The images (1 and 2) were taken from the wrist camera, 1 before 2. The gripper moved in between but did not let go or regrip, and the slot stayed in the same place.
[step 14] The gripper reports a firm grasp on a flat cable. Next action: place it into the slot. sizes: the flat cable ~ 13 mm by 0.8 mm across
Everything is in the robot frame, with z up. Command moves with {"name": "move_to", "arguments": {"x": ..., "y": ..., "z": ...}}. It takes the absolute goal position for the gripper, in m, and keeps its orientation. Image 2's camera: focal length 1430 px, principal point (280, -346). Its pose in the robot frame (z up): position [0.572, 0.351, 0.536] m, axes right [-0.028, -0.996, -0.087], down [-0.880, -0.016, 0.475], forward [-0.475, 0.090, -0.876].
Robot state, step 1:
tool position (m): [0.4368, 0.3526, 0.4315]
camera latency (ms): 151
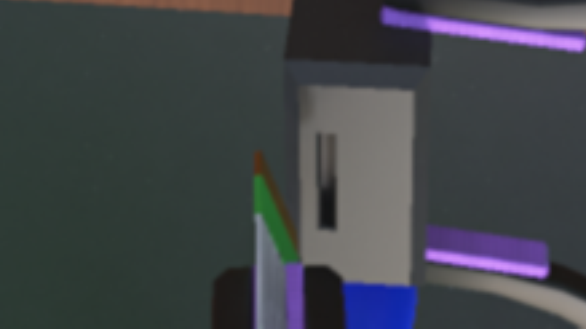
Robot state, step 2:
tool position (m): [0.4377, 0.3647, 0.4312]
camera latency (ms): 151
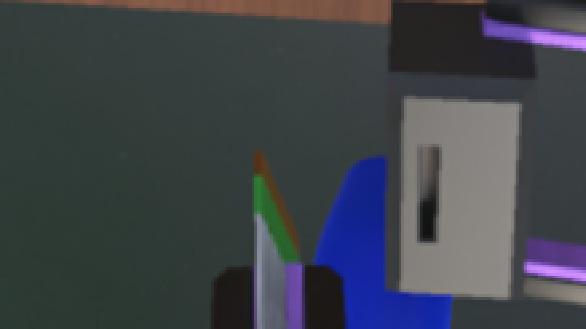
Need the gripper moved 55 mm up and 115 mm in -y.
{"name": "move_to", "arguments": {"x": 0.4377, "y": 0.2497, "z": 0.4862}}

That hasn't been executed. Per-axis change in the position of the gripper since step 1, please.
[0.0009, 0.0121, -0.0003]

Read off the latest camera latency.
151 ms

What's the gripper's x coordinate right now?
0.4377
